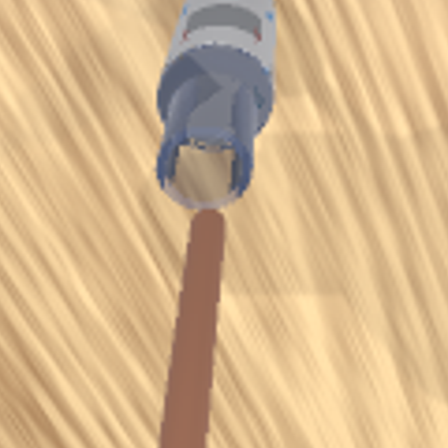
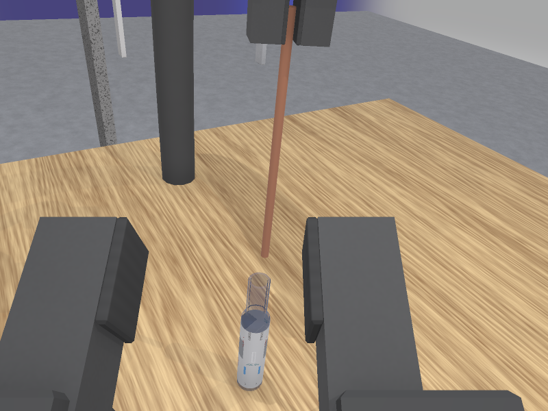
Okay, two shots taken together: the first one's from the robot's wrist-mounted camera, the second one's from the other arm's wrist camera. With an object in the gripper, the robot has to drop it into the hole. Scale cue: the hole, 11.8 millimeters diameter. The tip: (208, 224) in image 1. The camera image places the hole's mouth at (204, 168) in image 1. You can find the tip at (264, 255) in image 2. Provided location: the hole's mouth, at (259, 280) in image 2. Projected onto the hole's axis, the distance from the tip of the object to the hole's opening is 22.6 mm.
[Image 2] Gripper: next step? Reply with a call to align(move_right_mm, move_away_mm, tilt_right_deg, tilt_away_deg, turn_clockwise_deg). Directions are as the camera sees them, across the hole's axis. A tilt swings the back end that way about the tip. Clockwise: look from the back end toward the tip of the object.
align(-1.7, 0.0, 0, 0, 0)
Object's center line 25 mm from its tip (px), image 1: (199, 299)
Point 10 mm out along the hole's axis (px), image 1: (200, 191)
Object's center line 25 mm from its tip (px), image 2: (267, 224)
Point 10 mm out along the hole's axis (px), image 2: (260, 269)
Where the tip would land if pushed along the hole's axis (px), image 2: (262, 280)
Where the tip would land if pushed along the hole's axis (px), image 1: (215, 170)

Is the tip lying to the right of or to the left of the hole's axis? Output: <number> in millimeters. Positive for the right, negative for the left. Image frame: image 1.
+1.7

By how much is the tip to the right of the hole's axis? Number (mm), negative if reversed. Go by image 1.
+1.7
